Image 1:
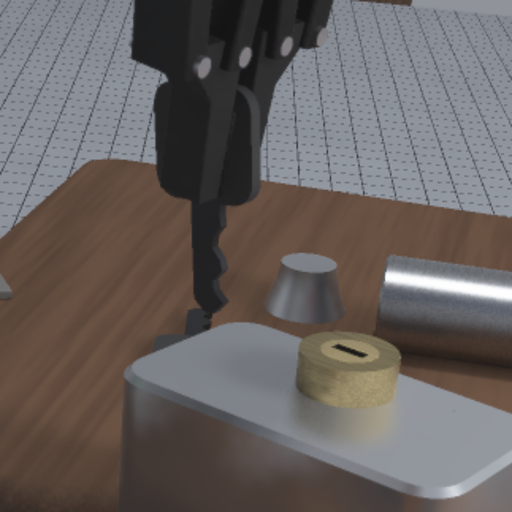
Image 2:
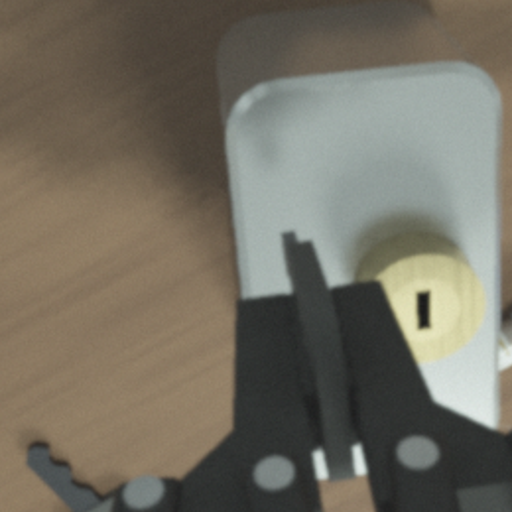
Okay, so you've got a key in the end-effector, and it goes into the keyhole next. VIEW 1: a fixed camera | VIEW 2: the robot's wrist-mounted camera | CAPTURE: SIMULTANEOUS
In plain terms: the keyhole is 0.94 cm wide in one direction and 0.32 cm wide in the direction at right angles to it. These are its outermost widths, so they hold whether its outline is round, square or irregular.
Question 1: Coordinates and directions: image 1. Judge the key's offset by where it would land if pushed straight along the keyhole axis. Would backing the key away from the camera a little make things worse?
No
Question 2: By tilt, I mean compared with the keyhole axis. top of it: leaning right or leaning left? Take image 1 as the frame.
left
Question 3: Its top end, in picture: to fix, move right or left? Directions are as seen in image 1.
right
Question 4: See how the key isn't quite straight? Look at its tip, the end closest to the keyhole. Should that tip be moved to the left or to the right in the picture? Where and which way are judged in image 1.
Left
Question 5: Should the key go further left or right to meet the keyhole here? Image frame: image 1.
right
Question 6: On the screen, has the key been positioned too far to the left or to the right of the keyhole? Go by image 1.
It has been positioned too far to the left.
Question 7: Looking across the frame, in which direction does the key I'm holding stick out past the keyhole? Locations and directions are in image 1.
To the left.
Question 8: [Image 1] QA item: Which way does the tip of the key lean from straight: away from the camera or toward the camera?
The tip leans 4° toward the camera.
